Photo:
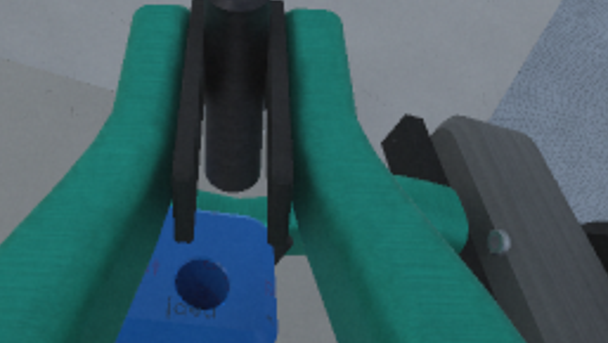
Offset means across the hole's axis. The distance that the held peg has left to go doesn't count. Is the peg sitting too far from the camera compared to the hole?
Yes

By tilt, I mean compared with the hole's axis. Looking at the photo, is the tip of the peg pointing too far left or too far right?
It's pointing too far right.

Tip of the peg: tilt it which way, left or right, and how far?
10° to the left

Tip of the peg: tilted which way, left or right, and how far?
10° to the right

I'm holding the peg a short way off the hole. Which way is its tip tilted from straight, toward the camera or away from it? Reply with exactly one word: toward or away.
away
